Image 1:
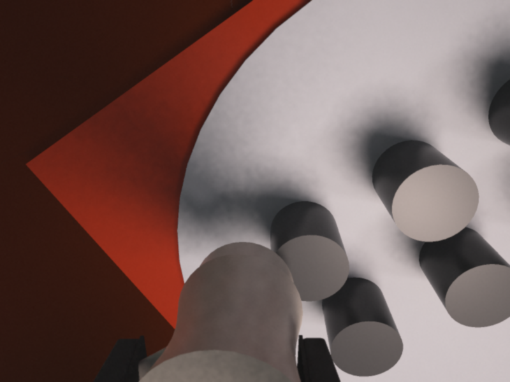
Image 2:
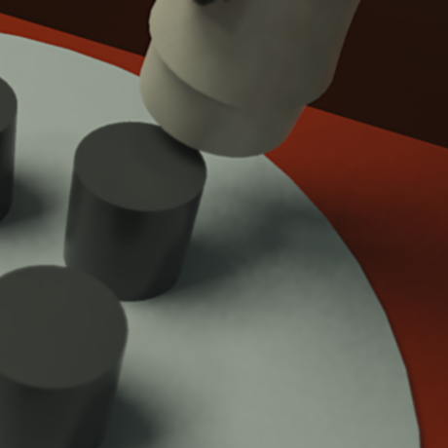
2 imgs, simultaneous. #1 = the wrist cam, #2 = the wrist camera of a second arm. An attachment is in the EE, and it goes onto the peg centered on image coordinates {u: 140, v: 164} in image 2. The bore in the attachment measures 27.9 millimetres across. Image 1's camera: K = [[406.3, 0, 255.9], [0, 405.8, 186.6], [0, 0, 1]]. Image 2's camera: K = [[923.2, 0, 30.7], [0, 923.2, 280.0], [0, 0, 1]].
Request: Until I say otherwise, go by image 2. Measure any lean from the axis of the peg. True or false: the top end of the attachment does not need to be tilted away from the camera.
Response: False
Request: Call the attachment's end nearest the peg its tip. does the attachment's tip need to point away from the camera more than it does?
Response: no
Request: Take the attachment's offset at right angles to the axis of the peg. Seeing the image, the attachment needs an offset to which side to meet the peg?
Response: The left
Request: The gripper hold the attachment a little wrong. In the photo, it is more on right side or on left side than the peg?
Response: Right side
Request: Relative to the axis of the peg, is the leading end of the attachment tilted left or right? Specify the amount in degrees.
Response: Left, 8°
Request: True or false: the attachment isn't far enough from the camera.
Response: False
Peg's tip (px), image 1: (309, 269)
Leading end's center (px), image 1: (244, 288)
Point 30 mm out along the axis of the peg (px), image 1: (320, 335)
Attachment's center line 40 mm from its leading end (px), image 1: (229, 370)
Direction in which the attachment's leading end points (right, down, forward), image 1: [0.05, -0.22, 0.97]
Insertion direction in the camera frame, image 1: [0.03, -0.38, 0.92]
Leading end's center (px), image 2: (216, 97)
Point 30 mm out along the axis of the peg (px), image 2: (165, 29)
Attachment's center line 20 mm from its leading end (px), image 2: (252, 19)
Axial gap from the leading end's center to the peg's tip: 5.3 mm
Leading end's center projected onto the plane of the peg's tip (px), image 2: (211, 118)
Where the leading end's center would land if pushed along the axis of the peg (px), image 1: (245, 278)
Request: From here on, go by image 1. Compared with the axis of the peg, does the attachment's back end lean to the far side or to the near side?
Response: Near side
